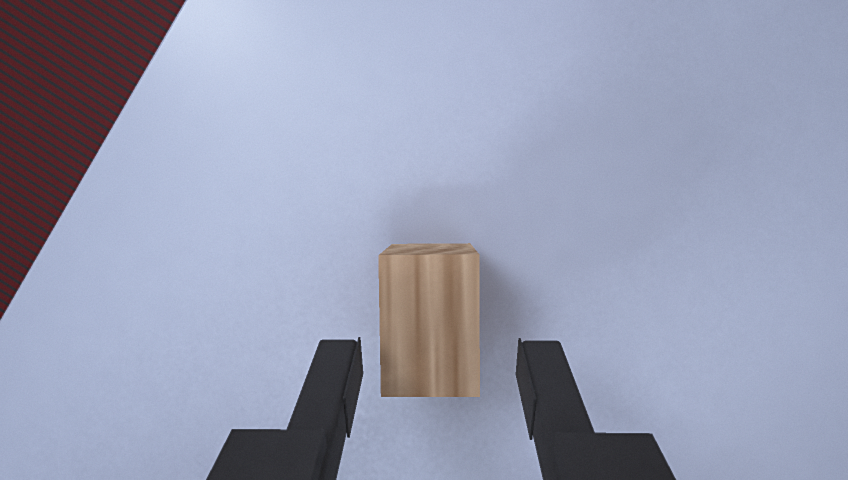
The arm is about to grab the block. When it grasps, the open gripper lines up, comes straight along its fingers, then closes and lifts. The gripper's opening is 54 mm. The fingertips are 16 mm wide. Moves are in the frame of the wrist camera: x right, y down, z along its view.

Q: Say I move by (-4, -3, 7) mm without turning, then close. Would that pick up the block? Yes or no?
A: Yes
